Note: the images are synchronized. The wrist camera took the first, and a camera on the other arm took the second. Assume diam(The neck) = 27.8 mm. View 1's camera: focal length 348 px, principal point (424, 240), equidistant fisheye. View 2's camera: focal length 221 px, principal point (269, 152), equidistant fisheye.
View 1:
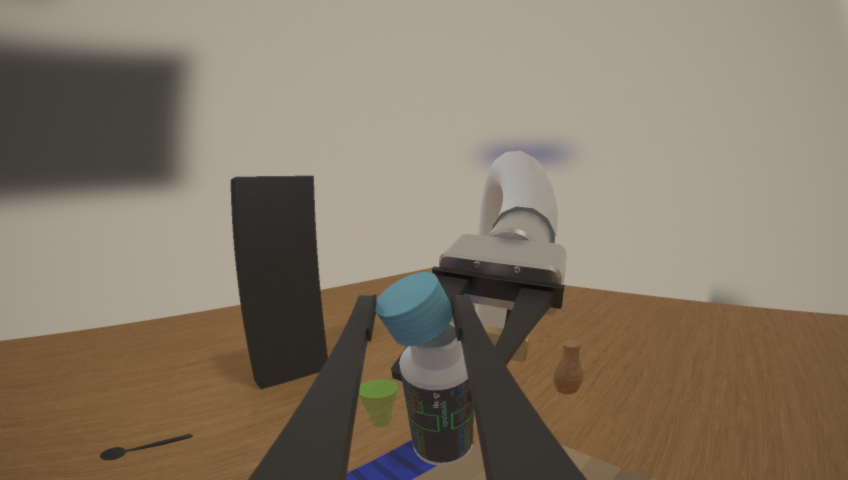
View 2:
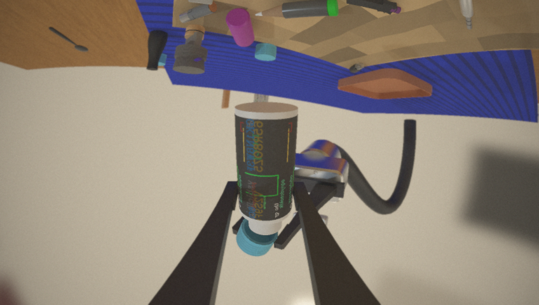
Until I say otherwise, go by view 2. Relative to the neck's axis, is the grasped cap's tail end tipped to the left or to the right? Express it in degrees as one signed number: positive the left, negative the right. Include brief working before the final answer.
Leading end at (260, 229)
10 mm back along its center line: (256, 235)
If it were straight, that would be at (260, 237)
The difference has a component of 3.5 px to the left
At about 1.11 px/mm, that's 3.5 / 1.11 = 3.2 mm
Its tail end leans asin(3.2 / 10) = 19° that way, so its leading end points to the right
Answer: 19

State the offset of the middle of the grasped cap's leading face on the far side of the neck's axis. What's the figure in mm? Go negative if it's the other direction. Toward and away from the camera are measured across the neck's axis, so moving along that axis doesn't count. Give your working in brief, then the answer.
View 2: leading end at (260, 229), neck at (265, 224)
View 1: leading end at (422, 322), neck at (435, 334)
Let g be the gap along the axis, d the offset away from view 2's camera, and s the offset to the right in view 2
s ≈ -4.4 mm
In view 2 it looks 4.1 mm out along the axis: 0.76 g - 0.65 d - 0.01 s = 4.1
In view 1 it looks -5.8 mm across the axis (right is positive): -0.48 d + 0.88 s = -5.8
Solving: g = 8.8 mm, d = 4.0 mm
Answer: 4.0

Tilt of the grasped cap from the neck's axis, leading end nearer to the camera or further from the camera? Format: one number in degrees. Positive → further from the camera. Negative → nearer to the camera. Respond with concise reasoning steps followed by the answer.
Leading end at (260, 229)
10 mm back along its center line: (256, 235)
If it were straight, that would be at (260, 237)
The difference has a component of 1.3 px further from the camera
At about 0.74 px/mm, that's 1.3 / 0.74 = 1.8 mm
Its tail end leans asin(1.8 / 10) = 10° that way, so its leading end points nearer to the camera
Answer: -10
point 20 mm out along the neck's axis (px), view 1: (432, 301)
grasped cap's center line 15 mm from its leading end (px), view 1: (409, 300)
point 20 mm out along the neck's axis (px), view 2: (265, 241)
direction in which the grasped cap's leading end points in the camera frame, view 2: [0.34, -0.80, -0.50]
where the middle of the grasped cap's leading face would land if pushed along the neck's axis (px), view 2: (260, 221)
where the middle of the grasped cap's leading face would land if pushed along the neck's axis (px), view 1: (424, 336)

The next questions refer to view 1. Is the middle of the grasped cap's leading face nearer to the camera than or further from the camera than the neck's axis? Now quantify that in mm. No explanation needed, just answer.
nearer, 1.4 mm
